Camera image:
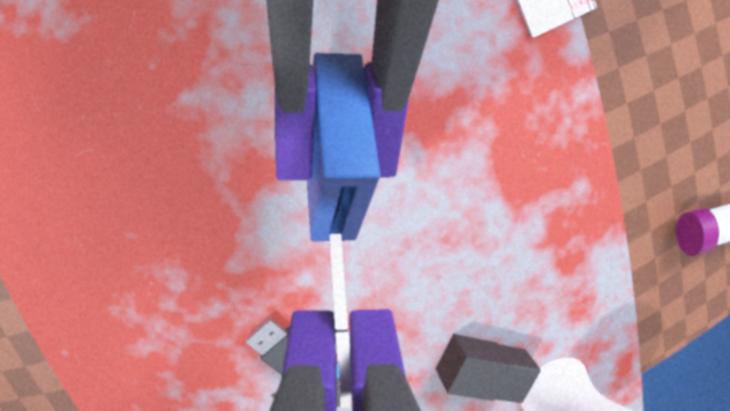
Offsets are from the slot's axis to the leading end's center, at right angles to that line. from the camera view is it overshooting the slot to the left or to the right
to the left

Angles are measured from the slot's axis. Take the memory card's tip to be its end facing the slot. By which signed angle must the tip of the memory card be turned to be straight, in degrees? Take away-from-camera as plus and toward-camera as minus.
-2°

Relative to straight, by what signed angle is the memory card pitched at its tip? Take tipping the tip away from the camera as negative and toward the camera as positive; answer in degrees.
-2°

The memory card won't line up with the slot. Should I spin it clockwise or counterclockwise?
Spin it 7° clockwise.

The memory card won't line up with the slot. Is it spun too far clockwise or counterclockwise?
It's spun 7° too far counterclockwise.

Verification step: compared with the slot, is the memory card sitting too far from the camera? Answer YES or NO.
NO

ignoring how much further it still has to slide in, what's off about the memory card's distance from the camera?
it's too close

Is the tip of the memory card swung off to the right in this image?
Yes.

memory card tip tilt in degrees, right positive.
2
